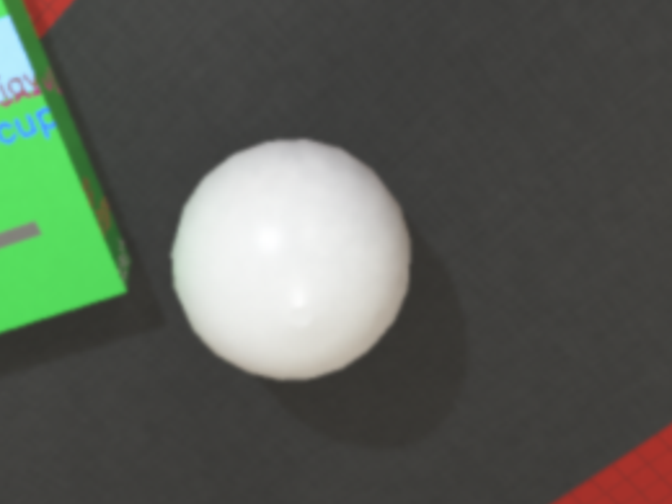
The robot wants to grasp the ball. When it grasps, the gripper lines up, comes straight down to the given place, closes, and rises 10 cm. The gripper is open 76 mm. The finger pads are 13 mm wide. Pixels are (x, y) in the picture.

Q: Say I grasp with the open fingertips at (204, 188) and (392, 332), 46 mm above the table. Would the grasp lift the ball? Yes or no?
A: Yes
